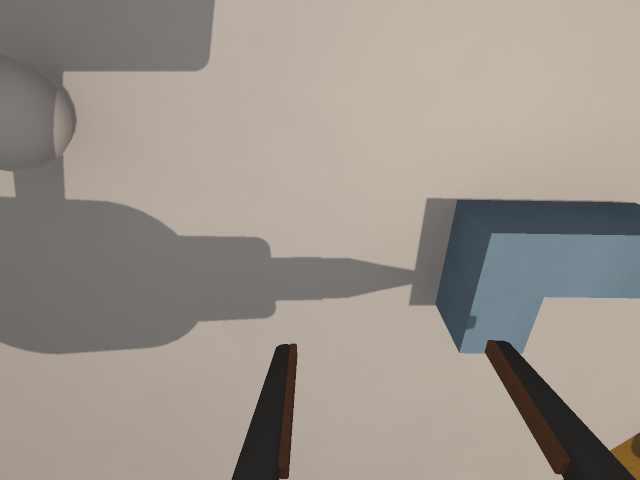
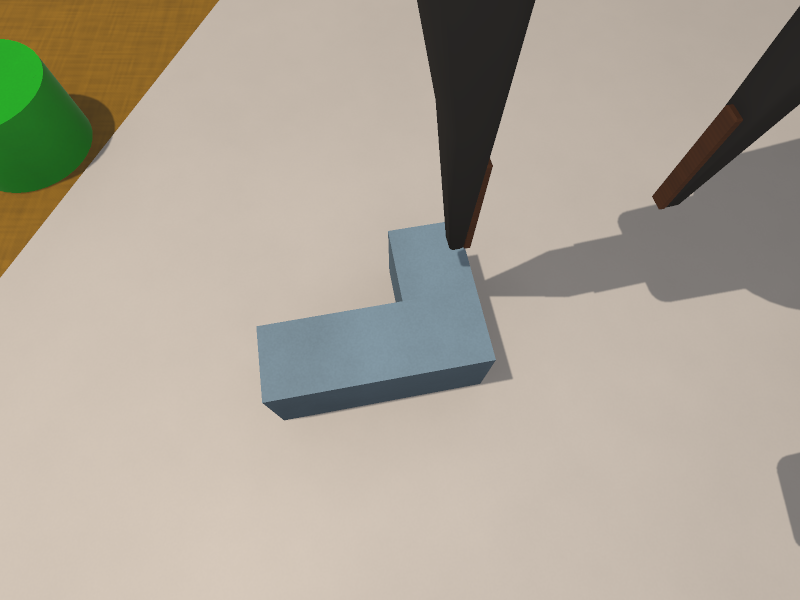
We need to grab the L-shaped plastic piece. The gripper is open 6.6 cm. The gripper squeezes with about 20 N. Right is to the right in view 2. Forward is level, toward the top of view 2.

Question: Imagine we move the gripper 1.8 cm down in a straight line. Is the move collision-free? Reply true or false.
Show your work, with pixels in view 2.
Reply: Path of the gripper's tip: (563, 221) to (547, 248)
Height above the table: 4.4 cm to 2.6 cm
After 1.3 cm, a finger hits the L-shaped plastic piece at (460, 266).
Answer: false
